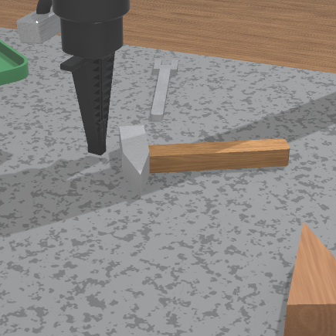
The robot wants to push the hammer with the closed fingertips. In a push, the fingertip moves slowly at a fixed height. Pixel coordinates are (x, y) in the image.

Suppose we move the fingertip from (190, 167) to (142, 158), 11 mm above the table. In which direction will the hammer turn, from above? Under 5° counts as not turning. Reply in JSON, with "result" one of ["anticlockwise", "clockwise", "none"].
{"result": "anticlockwise"}
